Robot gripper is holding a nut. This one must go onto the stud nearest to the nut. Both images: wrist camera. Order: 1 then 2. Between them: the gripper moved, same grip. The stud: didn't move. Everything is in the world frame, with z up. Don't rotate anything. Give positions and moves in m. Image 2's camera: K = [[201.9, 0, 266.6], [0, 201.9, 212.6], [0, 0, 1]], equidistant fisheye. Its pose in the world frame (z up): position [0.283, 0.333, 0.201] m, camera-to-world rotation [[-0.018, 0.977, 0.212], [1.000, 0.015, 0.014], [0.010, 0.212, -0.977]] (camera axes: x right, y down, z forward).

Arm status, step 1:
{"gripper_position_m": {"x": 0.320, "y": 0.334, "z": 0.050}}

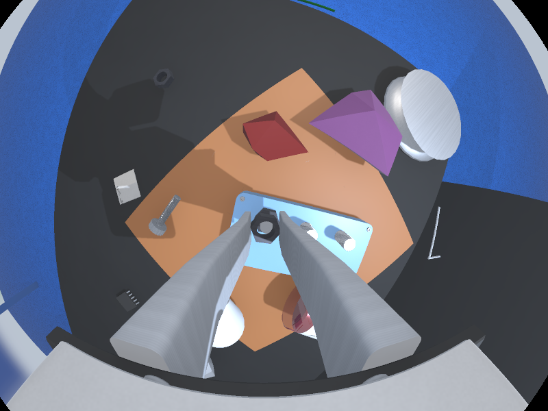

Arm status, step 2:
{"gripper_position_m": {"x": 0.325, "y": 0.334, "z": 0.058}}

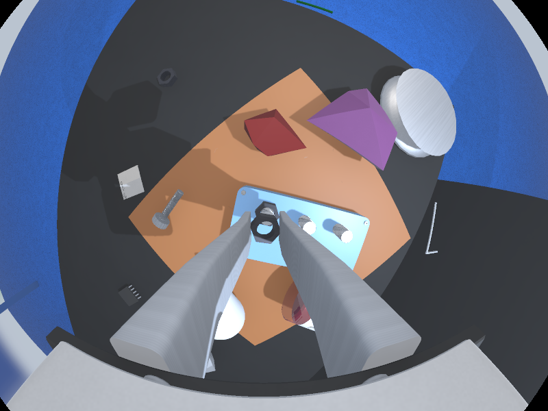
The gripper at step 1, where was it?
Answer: {"x": 0.320, "y": 0.334, "z": 0.050}
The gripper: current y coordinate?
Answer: 0.334
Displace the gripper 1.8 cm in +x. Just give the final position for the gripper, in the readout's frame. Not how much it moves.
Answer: {"x": 0.343, "y": 0.334, "z": 0.058}
